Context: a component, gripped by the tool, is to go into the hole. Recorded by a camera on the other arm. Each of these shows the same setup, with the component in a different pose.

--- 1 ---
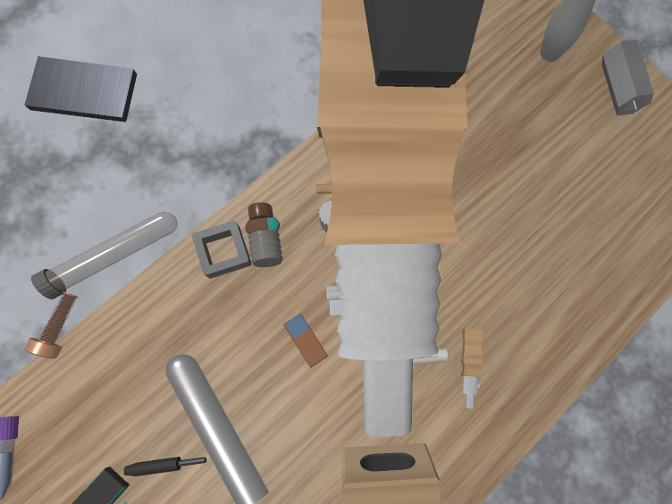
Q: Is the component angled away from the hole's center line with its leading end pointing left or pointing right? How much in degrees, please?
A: 0.0°
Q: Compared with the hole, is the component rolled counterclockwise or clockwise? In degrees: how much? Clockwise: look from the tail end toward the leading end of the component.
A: 0.0°
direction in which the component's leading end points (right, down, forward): [0.00, 0.97, 0.25]

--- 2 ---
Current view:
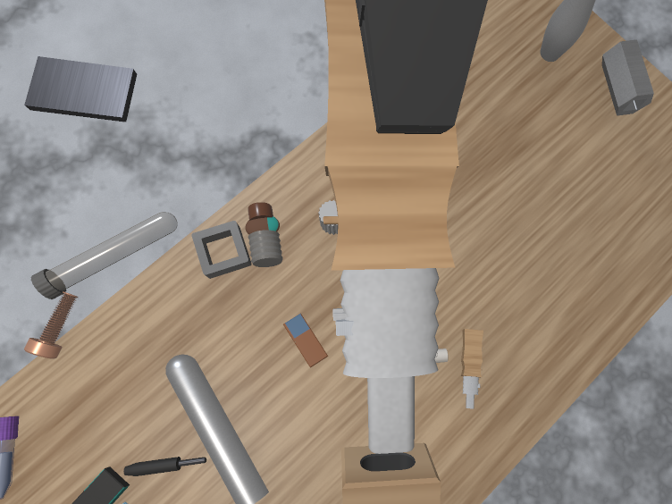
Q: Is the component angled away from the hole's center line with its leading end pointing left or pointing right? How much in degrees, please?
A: 0.9° right
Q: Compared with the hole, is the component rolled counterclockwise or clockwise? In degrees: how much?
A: 0.0°
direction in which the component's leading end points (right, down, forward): [0.02, 0.98, 0.17]

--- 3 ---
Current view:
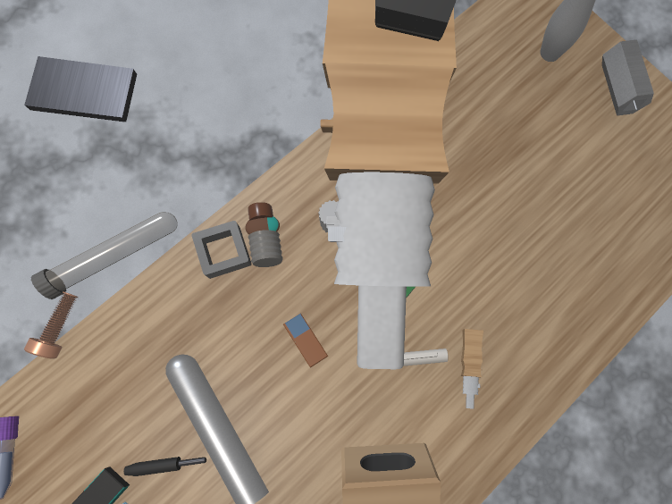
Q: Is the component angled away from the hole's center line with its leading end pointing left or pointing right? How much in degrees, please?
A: 1.5° left
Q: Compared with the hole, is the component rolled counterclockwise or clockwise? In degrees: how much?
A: 4.3° clockwise
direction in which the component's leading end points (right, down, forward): [-0.02, 0.99, 0.13]

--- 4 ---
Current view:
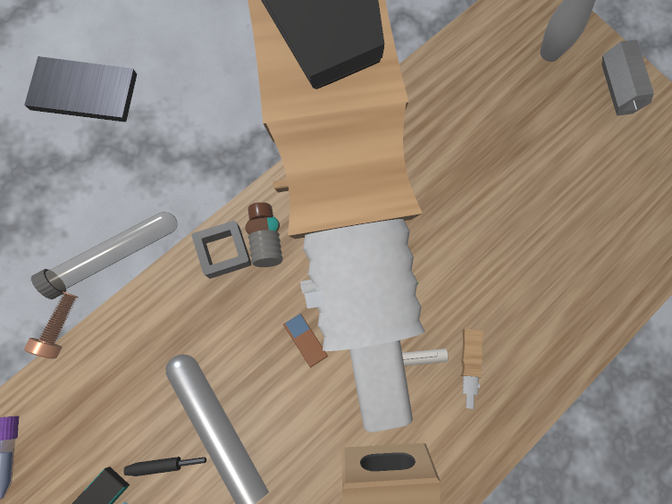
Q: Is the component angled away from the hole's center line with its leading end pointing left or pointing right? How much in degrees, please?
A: 9.5° right
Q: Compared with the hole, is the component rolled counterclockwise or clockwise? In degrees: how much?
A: 0.2° counterclockwise
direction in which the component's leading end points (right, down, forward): [0.17, 0.98, 0.15]

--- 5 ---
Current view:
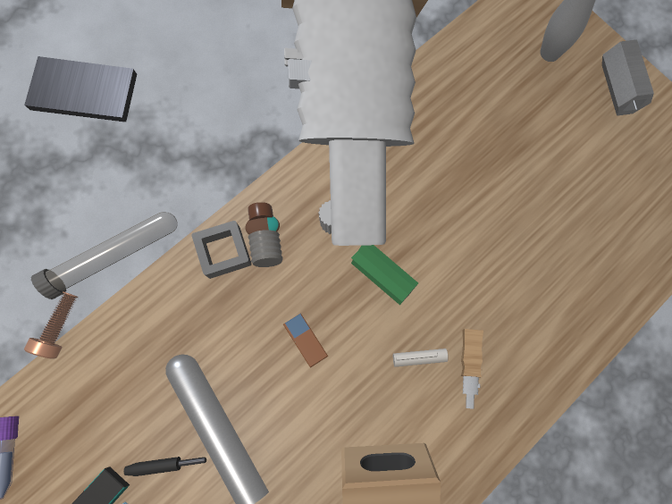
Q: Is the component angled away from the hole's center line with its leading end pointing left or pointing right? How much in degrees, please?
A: 0.0°
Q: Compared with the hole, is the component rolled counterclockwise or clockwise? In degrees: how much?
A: 6.3° counterclockwise
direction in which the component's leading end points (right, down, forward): [0.00, 0.97, 0.24]

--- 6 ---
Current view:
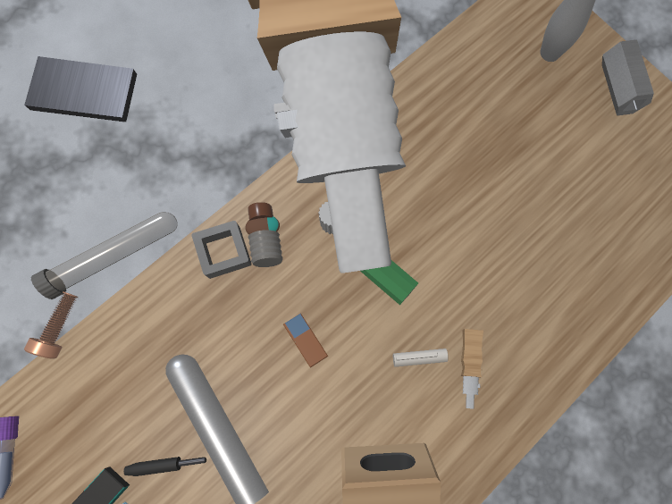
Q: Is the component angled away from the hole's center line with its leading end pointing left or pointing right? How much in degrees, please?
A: 8.3° right
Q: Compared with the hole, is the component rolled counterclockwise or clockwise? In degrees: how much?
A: 2.8° clockwise
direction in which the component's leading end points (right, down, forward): [0.15, 0.98, 0.14]

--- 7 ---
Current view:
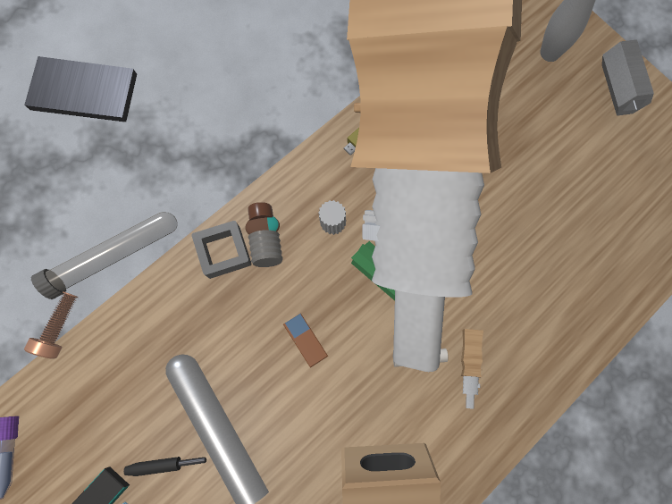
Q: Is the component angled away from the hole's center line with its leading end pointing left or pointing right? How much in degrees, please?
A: 1.3° left
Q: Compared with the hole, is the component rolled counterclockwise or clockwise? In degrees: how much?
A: 29.0° clockwise
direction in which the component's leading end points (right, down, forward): [-0.01, 0.91, 0.41]

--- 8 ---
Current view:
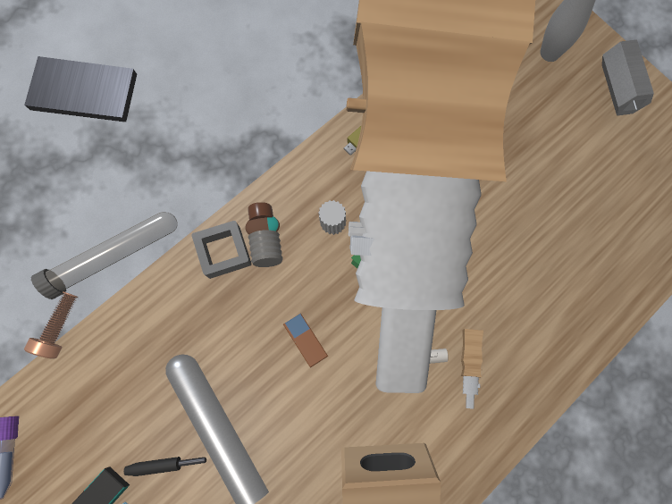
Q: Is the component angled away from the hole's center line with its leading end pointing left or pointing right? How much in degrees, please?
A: 4.6° left
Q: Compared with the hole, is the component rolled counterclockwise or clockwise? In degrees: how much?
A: 0.4° counterclockwise
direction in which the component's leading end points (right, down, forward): [-0.07, 0.94, 0.33]
